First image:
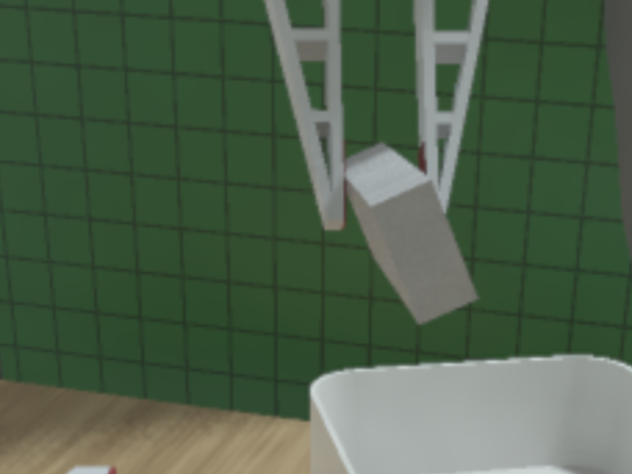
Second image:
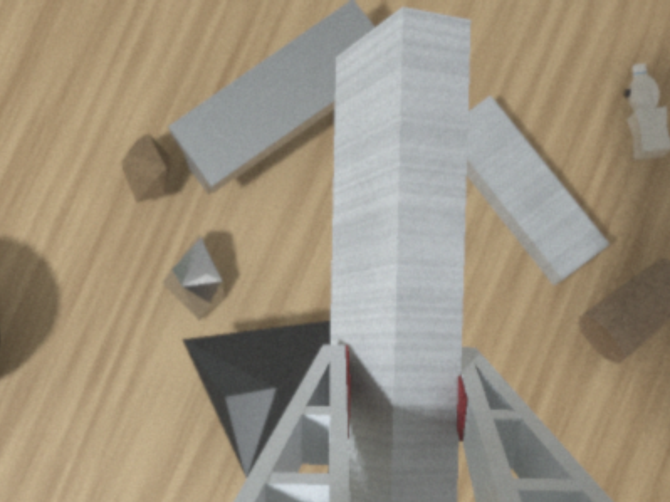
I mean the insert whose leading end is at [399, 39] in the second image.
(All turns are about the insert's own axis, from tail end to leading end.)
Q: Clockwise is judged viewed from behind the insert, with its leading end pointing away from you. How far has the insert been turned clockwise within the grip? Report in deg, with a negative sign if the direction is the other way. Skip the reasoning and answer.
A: 24

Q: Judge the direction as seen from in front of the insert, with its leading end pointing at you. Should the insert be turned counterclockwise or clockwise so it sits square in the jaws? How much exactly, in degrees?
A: 24° clockwise

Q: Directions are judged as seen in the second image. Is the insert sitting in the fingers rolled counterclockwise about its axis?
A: no

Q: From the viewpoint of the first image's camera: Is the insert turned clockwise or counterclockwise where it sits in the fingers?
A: counterclockwise
